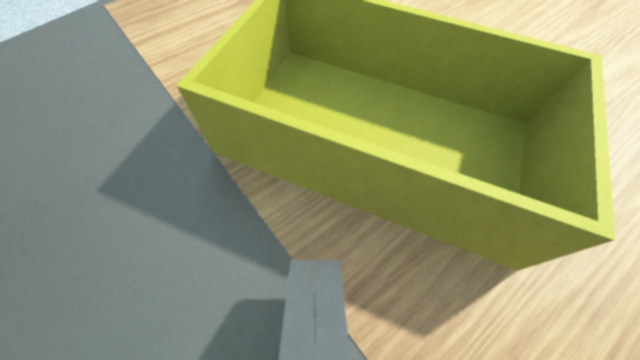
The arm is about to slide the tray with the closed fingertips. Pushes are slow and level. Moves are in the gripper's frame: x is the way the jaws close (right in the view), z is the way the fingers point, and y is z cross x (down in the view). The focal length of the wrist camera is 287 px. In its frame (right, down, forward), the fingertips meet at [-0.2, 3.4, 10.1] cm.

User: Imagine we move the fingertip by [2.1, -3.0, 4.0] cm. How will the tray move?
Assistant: It slides along with almost no turn.

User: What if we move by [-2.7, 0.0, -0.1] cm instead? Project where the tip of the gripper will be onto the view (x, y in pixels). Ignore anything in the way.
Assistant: [236, 279]

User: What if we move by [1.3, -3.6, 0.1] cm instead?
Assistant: [357, 185]

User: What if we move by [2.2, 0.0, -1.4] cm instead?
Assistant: [387, 310]

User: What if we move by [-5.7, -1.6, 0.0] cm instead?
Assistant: [139, 238]

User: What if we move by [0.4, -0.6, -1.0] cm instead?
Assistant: [328, 285]
